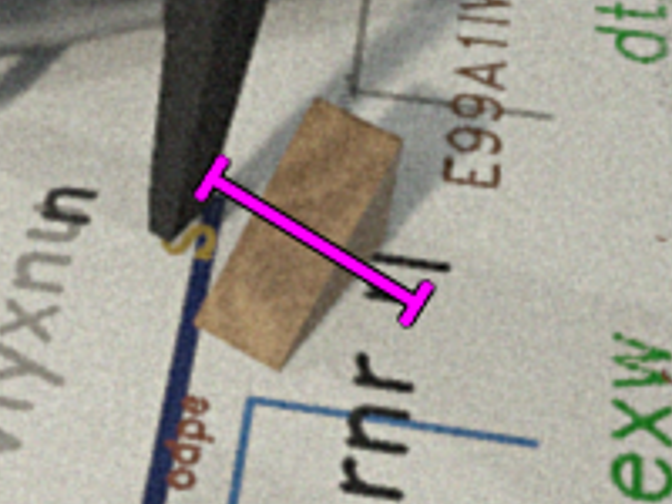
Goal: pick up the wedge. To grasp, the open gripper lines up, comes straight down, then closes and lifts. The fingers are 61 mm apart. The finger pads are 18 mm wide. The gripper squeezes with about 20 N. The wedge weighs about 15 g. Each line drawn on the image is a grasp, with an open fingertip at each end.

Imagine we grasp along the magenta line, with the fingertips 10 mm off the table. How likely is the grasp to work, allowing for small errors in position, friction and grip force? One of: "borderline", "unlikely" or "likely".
likely
